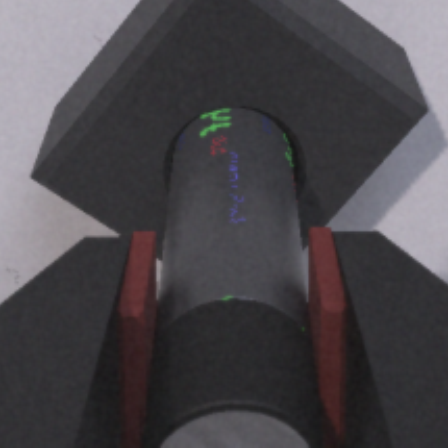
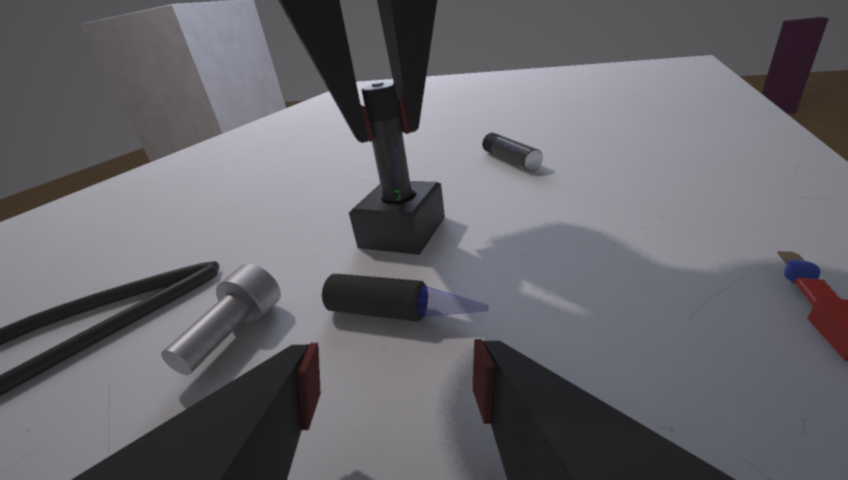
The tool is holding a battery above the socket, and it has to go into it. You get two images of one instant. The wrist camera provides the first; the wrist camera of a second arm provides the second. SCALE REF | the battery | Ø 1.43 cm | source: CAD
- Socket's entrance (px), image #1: x=235, y=171
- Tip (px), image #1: x=232, y=159
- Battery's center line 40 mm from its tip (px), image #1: x=233, y=389
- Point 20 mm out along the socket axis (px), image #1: x=235, y=267
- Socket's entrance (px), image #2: x=398, y=196
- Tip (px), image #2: x=397, y=195
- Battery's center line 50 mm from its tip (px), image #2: x=377, y=86
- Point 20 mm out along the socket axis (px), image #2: x=391, y=156
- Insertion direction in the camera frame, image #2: [0.13, 0.85, 0.51]
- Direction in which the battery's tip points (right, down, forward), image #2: [0.13, 0.85, 0.51]
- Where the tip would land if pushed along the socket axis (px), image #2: x=397, y=195
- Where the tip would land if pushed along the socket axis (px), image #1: x=232, y=159
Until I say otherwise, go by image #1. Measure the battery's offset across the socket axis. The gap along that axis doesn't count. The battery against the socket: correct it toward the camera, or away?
away
